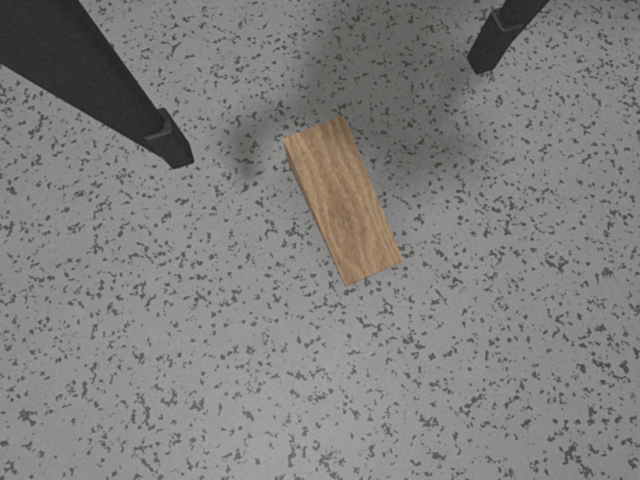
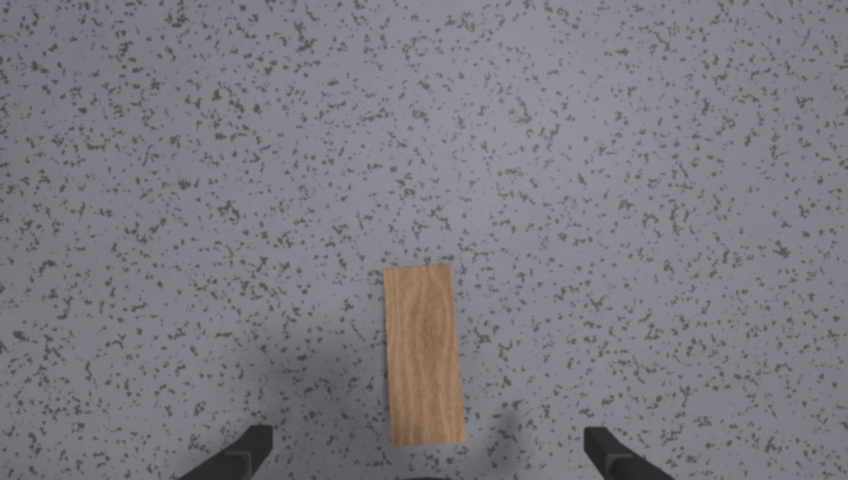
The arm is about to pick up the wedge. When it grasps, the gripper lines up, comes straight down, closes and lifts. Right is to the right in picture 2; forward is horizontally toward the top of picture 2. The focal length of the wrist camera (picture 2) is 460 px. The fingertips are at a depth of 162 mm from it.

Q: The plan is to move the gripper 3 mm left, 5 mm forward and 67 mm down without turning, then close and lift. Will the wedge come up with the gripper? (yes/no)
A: yes

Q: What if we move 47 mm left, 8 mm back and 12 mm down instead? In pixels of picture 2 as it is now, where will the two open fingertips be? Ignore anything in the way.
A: (160, 443) and (447, 445)

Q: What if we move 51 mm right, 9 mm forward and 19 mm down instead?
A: (417, 393) and (697, 394)
